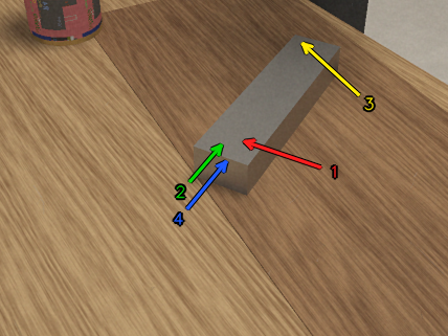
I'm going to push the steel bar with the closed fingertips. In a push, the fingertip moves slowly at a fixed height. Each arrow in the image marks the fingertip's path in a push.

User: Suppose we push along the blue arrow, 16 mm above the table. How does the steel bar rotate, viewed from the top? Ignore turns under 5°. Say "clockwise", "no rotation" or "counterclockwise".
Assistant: no rotation
